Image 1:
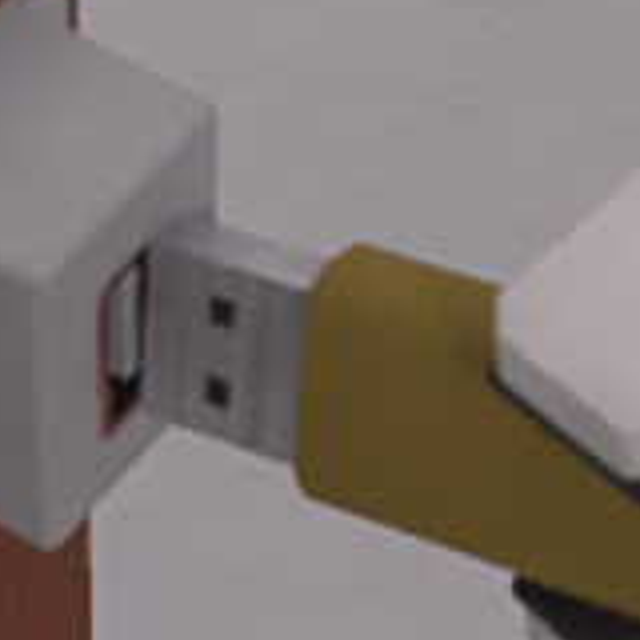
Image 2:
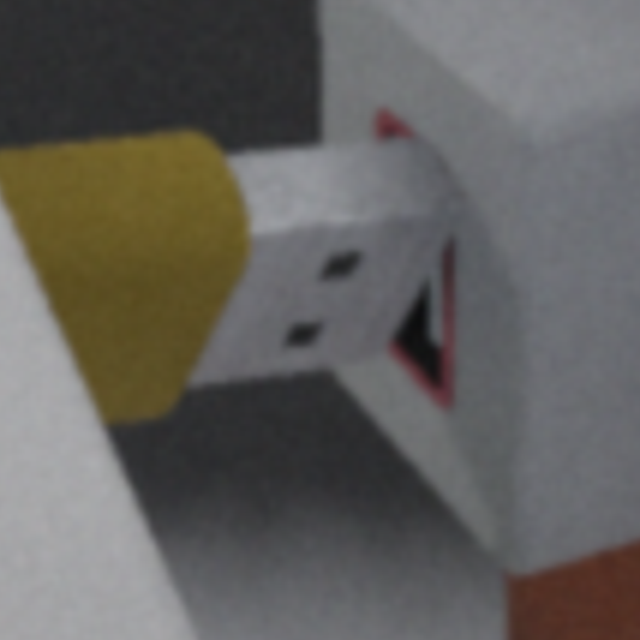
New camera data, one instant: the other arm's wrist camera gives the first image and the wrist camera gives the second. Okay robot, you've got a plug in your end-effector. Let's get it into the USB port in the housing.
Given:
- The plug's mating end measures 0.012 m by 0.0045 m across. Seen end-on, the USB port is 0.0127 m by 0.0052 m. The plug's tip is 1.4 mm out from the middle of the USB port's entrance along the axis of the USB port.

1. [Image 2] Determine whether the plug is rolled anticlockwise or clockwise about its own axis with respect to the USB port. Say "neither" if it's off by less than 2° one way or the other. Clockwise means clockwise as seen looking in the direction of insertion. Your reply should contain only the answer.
clockwise

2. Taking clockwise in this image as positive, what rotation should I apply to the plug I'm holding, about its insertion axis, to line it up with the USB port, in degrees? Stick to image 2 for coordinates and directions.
-21°

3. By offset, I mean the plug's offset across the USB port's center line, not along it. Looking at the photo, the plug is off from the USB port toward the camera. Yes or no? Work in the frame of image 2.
Yes

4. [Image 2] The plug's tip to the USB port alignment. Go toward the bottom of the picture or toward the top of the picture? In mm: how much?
down, 1 mm

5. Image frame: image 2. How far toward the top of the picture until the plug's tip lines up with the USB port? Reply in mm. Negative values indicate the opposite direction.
-1

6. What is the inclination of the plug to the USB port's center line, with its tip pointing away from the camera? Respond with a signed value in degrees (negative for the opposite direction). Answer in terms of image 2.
+9

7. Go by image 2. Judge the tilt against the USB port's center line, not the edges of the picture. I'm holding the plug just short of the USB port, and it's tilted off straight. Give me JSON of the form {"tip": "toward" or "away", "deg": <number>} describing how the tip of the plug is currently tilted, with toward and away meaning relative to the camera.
{"tip": "away", "deg": 9}
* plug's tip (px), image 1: (163, 314)
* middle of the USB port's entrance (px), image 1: (132, 337)
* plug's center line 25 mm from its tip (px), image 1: (518, 434)
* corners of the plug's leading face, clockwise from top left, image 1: (146, 234), (188, 212), (179, 389), (138, 414)
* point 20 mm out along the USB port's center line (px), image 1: (403, 486)
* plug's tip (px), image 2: (403, 249)
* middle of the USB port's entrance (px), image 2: (414, 259)
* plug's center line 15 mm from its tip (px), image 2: (125, 283)
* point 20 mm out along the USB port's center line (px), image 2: (35, 365)
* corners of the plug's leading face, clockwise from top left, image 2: (427, 132), (473, 207), (380, 363), (339, 288)
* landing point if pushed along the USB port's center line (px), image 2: (428, 242)
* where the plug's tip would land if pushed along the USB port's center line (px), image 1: (145, 304)
